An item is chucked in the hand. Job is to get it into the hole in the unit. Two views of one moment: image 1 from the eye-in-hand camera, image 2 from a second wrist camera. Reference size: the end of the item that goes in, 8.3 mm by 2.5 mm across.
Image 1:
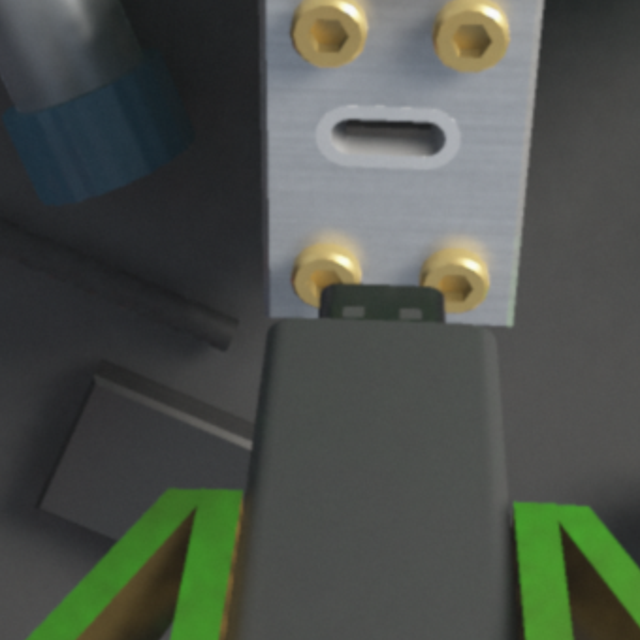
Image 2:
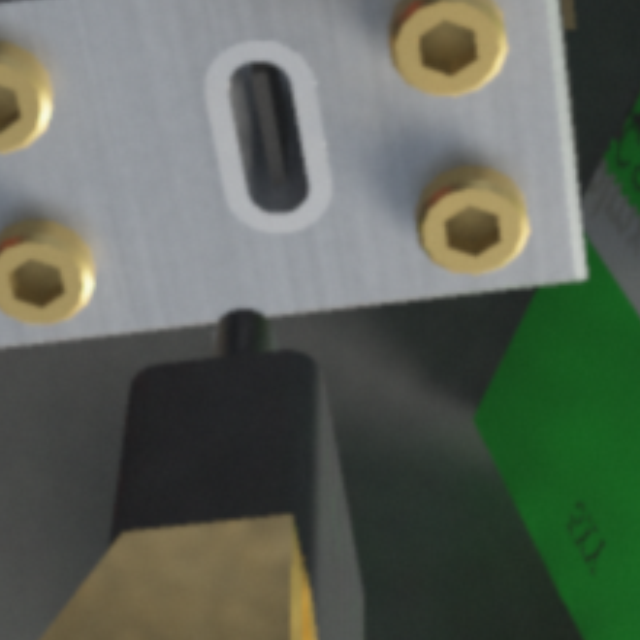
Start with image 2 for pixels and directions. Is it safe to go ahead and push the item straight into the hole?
Yes. It's lined up and straight, so push it straight in.

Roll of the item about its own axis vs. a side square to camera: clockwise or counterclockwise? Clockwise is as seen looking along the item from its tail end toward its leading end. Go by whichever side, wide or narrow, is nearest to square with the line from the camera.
Counterclockwise
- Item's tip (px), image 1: (382,297)
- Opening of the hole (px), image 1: (388,137)
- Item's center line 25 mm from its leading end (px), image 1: (373,588)
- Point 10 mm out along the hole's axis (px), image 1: (385,208)
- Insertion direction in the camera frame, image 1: [0.04, -0.53, 0.85]
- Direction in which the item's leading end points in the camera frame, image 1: [0.03, -0.53, 0.85]
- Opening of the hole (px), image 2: (269,138)
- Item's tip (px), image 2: (255,384)
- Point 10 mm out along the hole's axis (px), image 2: (263,246)
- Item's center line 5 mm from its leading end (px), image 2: (251,457)
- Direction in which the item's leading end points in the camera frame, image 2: [0.04, -0.53, 0.85]
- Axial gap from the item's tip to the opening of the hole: 20.7 mm
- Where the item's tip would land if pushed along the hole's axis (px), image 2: (268,138)
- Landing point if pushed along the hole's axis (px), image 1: (388,138)
